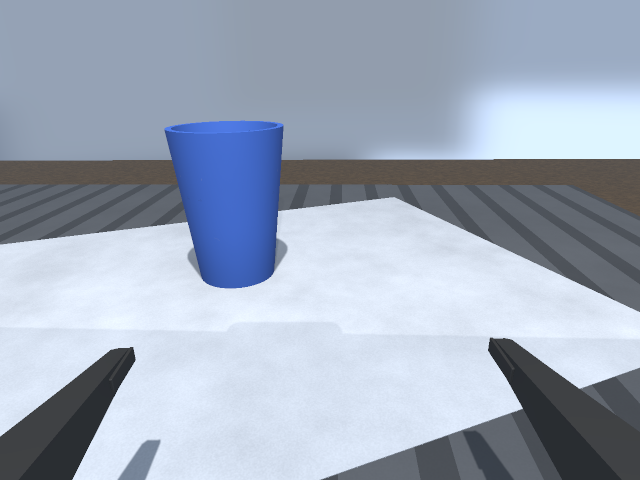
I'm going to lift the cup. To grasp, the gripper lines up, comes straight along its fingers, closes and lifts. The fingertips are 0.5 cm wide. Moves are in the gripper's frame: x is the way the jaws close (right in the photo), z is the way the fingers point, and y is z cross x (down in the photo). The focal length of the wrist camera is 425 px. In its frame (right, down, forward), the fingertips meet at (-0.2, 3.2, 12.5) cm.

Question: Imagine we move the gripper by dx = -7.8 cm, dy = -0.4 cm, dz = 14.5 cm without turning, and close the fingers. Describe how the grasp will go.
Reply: A finger hits the cup on the way in.

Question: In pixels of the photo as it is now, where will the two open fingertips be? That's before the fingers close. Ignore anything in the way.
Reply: (94, 205) and (267, 202)
